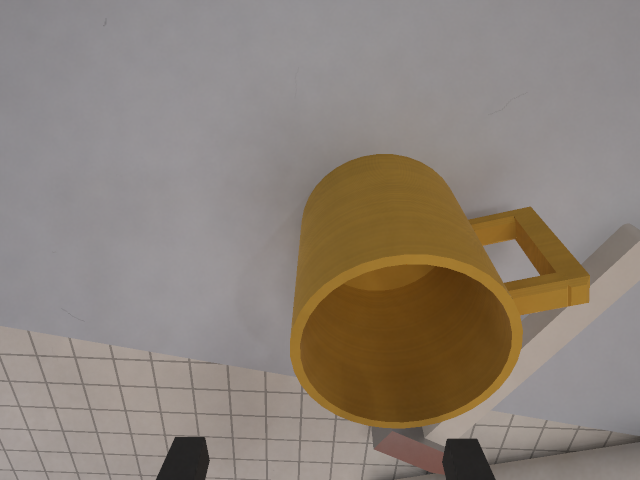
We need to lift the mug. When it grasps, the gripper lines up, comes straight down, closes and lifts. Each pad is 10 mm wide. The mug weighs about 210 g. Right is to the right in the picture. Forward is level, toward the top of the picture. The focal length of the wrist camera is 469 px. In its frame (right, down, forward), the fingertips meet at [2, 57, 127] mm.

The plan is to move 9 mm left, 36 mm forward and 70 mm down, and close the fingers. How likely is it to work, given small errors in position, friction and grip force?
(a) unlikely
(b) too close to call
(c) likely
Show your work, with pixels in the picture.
Open fingertips: [214, 214] and [391, 214]
Their height above the table: 56 mm
Way in: a finger hits the mug at [430, 266].
Answer: a
